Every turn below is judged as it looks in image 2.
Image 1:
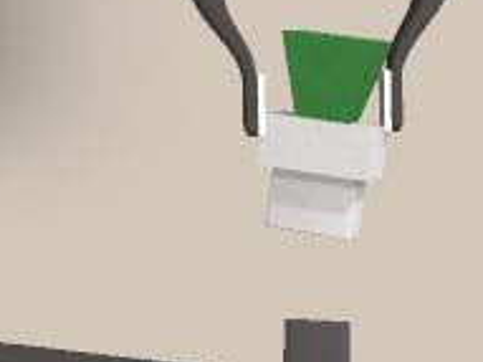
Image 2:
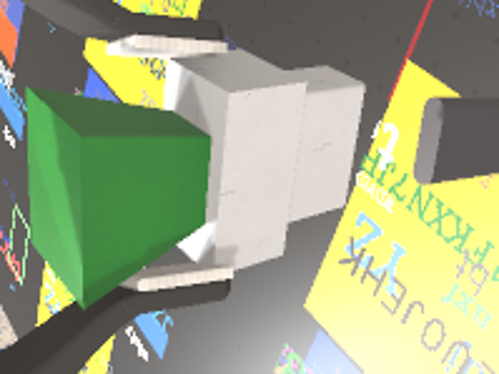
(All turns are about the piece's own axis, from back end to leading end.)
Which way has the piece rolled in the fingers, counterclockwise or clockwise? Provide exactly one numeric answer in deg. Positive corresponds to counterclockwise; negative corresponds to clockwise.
-24
